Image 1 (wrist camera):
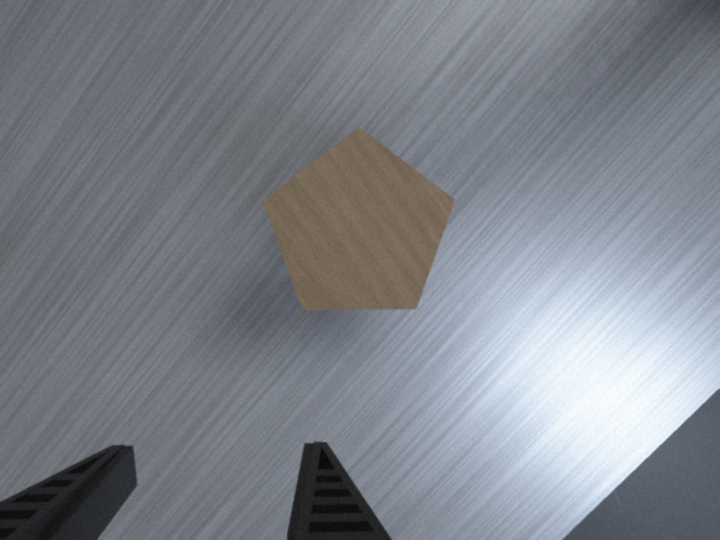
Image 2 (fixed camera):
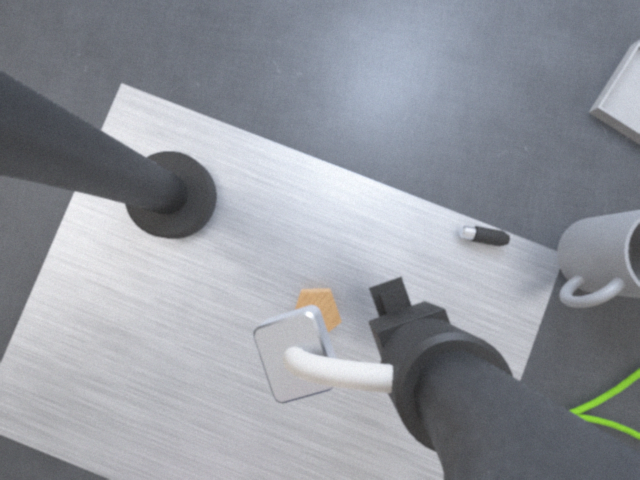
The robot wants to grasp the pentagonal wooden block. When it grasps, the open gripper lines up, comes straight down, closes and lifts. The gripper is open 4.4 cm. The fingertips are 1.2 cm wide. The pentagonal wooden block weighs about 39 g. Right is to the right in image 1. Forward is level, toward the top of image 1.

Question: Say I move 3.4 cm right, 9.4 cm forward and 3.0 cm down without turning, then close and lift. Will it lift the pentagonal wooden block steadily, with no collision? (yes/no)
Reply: no

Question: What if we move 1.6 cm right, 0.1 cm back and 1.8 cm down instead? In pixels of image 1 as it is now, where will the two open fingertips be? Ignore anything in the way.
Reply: [220, 430] and [364, 428]

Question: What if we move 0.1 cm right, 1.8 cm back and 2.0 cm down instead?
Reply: [174, 478] and [314, 476]

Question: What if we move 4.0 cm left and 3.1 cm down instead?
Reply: [61, 408] and [195, 406]

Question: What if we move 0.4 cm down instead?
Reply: [143, 455] and [306, 452]

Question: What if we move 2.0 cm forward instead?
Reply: [129, 393] and [303, 391]
